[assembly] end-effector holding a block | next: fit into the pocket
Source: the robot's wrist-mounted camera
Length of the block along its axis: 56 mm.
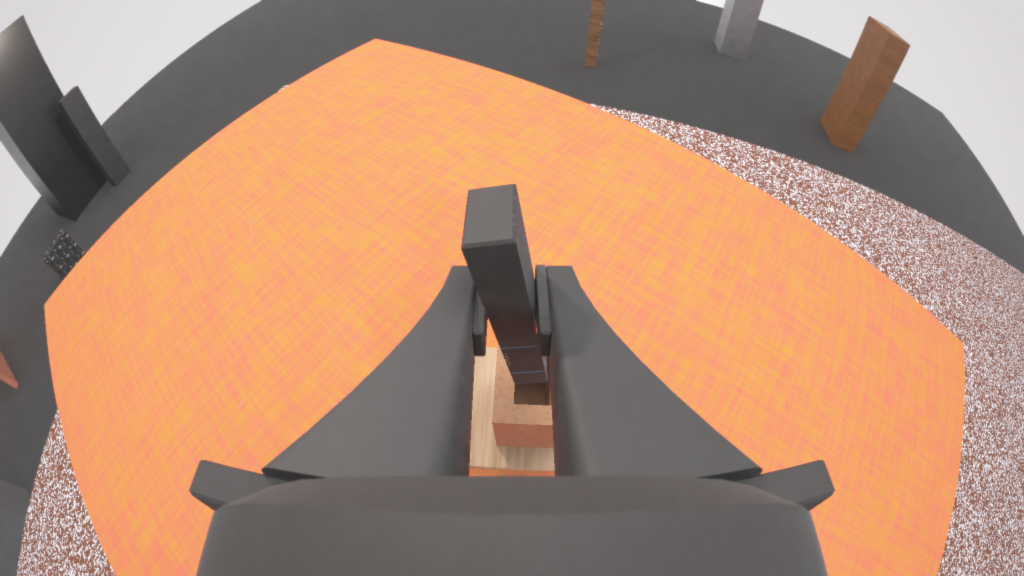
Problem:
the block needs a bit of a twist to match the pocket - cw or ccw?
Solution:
cw
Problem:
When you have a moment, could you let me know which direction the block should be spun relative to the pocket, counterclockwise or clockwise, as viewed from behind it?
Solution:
Clockwise
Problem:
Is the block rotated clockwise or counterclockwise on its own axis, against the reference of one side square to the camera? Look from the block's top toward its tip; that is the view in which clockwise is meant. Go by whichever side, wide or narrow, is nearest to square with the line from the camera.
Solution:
clockwise
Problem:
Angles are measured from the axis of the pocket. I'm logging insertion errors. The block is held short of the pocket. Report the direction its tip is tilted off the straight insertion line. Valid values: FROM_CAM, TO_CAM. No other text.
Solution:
TO_CAM
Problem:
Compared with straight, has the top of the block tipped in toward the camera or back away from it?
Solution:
It has tipped 2 degrees back away from the camera.
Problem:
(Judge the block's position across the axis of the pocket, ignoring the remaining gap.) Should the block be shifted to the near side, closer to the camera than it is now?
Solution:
No
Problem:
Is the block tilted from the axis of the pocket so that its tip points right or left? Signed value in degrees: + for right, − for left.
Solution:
10
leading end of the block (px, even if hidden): (530, 360)
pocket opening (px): (533, 378)
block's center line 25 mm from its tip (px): (517, 312)
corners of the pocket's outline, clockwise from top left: (516, 353), (551, 354), (551, 405), (513, 404)
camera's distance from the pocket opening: 13.0 cm
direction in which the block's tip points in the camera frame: [0.16, 0.59, 0.79]
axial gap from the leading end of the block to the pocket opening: 16.9 mm
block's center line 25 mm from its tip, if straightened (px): (535, 317)
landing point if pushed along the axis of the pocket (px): (528, 380)
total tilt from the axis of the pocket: 10°
